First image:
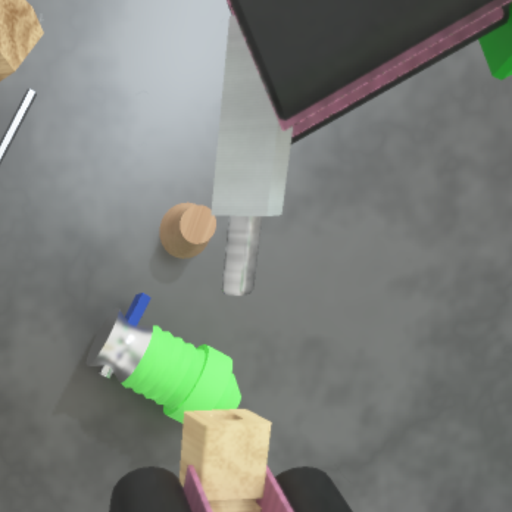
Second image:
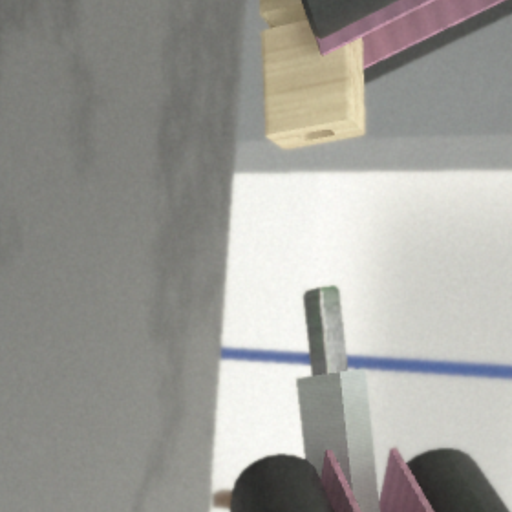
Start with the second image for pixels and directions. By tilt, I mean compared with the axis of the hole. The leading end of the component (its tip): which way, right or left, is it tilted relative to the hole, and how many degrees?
Left, 3.9°

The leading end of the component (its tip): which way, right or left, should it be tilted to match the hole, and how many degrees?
Right, 3.9°

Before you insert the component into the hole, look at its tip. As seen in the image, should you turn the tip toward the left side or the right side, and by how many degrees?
The right side, 3.9 degrees
